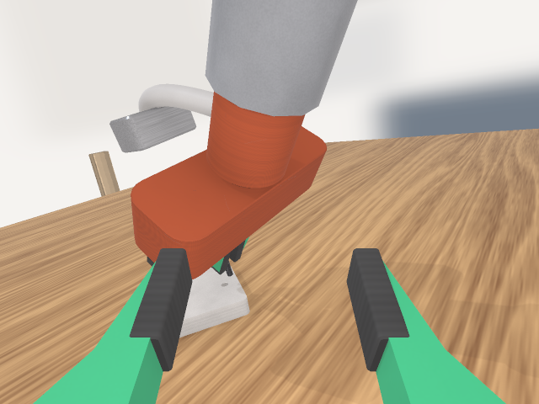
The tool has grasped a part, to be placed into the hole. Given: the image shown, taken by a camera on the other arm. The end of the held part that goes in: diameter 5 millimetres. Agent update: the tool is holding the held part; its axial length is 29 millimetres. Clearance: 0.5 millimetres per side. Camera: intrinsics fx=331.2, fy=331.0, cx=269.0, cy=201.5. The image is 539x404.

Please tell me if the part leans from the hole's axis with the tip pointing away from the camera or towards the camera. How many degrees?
Unclear from this view: probably between 1° away and 44° away. I'd look again from closer, or from another side.

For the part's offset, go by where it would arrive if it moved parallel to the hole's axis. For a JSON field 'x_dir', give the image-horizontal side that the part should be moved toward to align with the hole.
left

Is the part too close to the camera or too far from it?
Too close

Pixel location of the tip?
(230, 274)

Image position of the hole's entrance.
(224, 284)

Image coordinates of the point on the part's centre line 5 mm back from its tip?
(228, 269)

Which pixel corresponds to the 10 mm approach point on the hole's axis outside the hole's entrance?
(222, 273)

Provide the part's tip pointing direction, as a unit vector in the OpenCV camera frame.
[0.22, 0.88, 0.41]

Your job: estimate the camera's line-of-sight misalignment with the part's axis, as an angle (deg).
56°

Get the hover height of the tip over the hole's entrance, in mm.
9 mm

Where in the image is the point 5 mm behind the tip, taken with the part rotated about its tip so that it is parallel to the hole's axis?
(229, 269)

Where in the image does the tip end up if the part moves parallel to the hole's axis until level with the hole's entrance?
(232, 284)
